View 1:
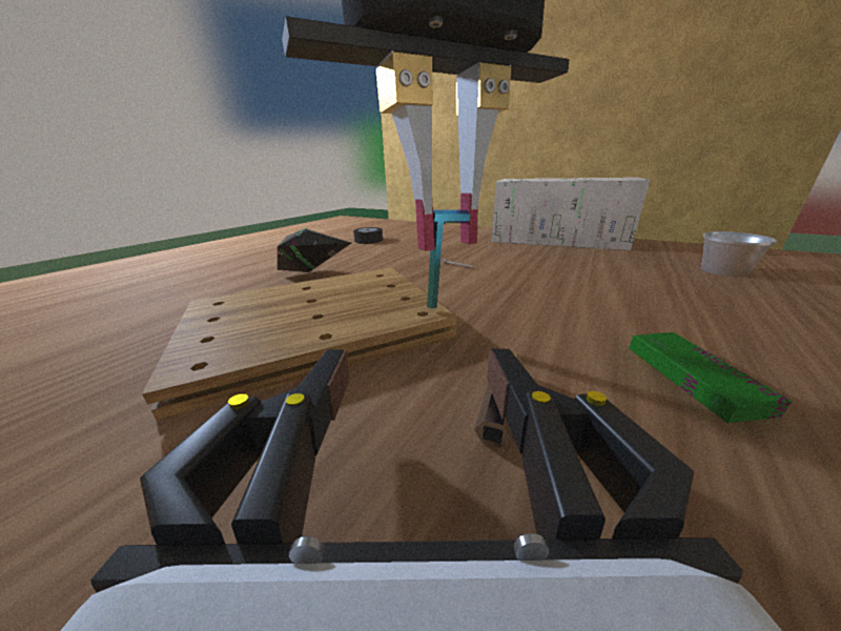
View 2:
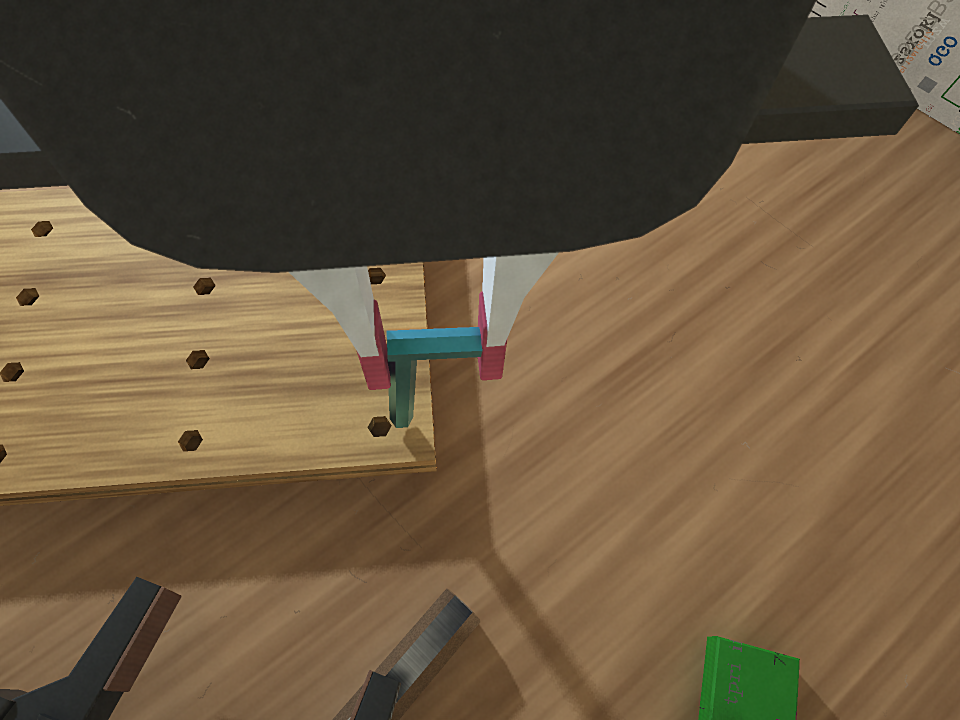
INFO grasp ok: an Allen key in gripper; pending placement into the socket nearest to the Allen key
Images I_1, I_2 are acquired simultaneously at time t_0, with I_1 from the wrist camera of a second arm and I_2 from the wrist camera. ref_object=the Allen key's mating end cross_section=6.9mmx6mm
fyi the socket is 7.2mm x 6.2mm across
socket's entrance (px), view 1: (422, 314)
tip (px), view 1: (431, 306)
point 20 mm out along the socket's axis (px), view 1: (421, 281)
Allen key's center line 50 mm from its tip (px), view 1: (438, 217)
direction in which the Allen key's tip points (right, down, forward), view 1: [-0.05, 0.91, 0.40]
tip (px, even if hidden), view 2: (401, 418)
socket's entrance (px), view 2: (379, 426)
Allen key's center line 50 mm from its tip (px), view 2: (402, 345)
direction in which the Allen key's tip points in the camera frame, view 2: [-0.12, 0.41, 0.91]
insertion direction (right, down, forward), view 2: [-0.03, 0.40, 0.92]
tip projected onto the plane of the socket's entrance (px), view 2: (402, 421)
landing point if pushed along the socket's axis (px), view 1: (432, 310)

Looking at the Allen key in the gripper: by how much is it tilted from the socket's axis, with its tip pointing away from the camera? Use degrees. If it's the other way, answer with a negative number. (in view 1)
-2

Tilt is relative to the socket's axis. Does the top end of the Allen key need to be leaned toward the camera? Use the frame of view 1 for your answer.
Yes

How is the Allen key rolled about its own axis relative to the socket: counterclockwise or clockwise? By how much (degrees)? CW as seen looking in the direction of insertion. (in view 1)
counterclockwise, 1 deg

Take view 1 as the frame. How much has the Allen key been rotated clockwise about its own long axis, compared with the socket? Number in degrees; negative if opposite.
-1

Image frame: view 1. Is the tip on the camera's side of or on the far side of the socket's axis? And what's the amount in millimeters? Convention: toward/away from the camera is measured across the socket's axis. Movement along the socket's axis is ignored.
far side, 4.0 mm

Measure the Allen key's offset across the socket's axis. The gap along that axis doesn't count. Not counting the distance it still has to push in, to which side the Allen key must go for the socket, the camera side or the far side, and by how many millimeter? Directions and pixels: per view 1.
To the camera side, 4.0 mm.

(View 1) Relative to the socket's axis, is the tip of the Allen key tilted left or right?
left

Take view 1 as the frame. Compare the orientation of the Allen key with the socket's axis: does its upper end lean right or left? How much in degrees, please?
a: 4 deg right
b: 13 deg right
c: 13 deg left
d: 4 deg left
a

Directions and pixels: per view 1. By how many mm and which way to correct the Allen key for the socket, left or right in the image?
5.5 mm left

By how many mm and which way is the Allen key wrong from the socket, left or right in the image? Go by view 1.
5.5 mm right
